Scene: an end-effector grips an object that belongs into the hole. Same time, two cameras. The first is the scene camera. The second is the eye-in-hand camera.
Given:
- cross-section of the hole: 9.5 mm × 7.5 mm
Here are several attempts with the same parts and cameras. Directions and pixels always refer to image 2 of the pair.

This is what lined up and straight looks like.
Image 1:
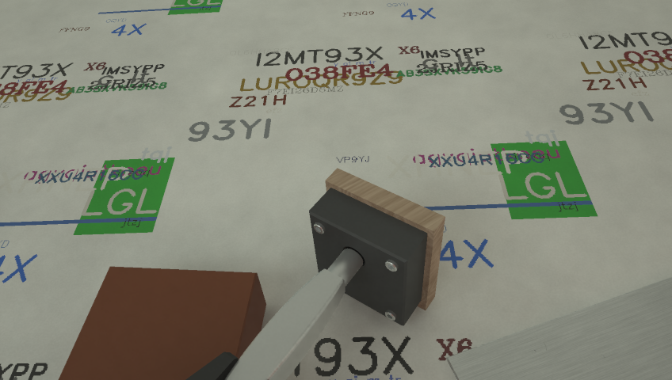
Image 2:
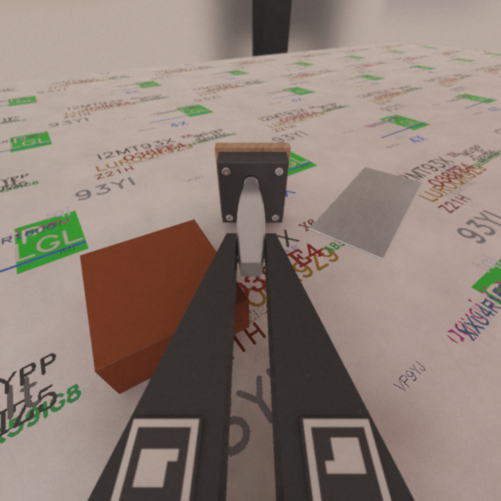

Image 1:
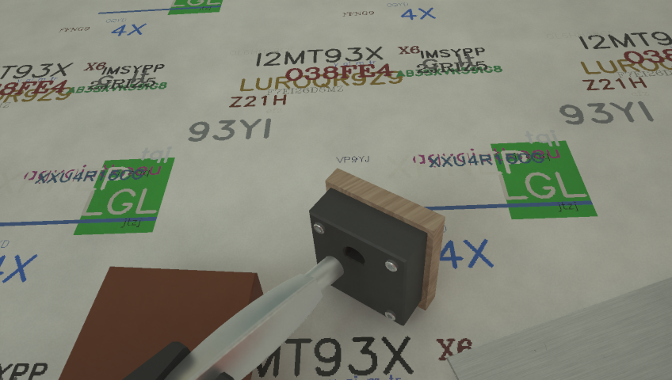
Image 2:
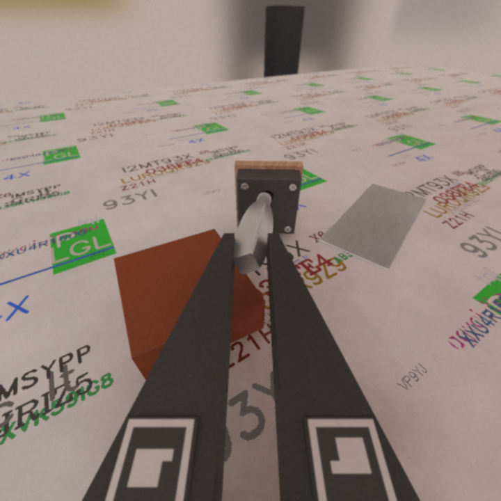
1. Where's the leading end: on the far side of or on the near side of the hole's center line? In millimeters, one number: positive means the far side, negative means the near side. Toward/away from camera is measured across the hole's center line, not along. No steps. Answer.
-3.9
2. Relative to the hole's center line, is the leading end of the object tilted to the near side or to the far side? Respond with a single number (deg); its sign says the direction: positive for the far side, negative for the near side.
9
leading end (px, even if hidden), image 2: x=264, y=198
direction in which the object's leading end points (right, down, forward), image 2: [0.14, -0.54, 0.83]

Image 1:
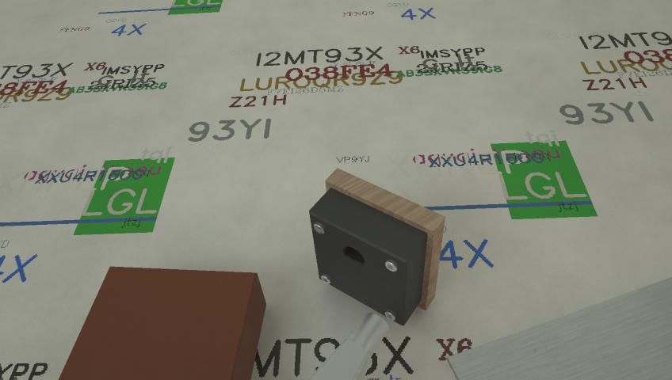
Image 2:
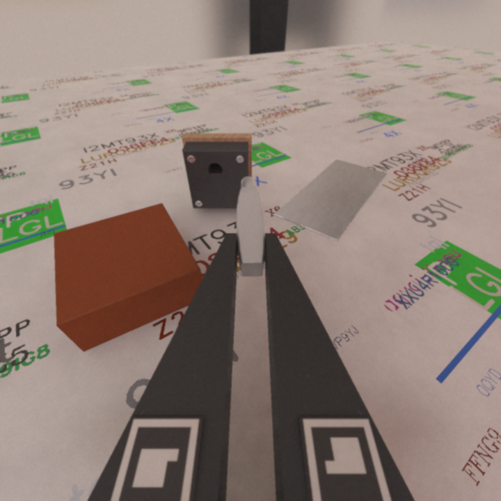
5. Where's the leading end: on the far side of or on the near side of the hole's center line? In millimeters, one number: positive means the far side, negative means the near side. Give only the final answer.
-4.5
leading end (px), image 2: x=248, y=182
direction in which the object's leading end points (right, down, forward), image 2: [-0.03, -0.70, 0.71]

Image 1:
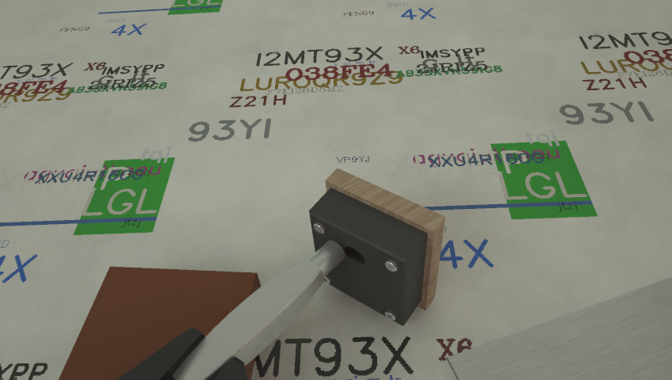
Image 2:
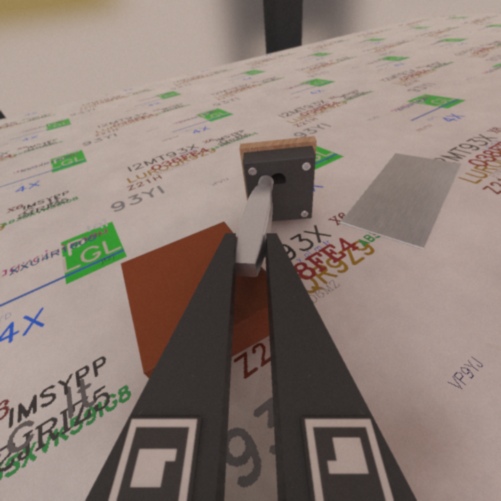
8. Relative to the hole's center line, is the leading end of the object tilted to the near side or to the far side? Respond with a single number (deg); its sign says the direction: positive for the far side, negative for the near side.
0
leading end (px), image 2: x=266, y=181
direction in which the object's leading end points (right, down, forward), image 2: [0.16, -0.70, 0.69]

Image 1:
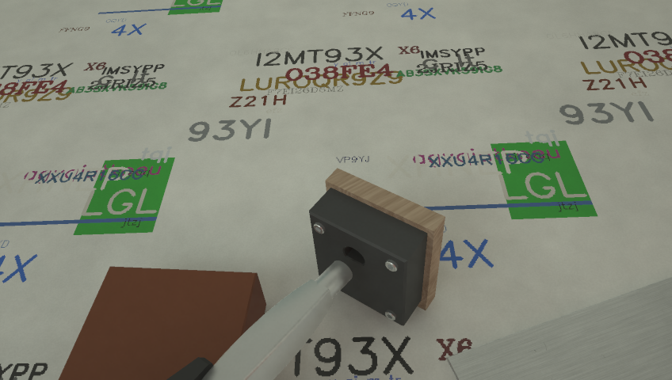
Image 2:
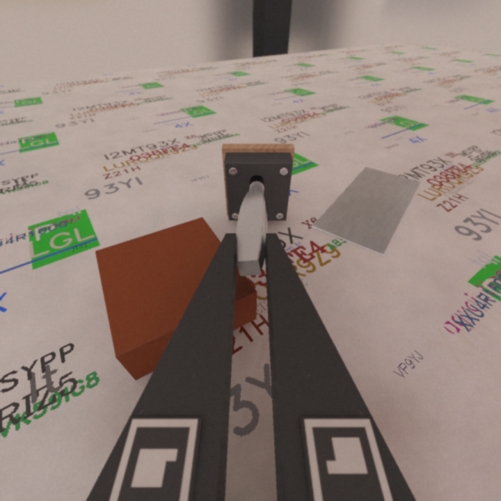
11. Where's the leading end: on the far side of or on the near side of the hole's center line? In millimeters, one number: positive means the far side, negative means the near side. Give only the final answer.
0.1
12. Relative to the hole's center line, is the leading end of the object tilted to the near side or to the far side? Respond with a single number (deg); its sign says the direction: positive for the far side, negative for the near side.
3
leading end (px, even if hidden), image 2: x=256, y=187
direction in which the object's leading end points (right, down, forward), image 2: [0.06, -0.65, 0.75]
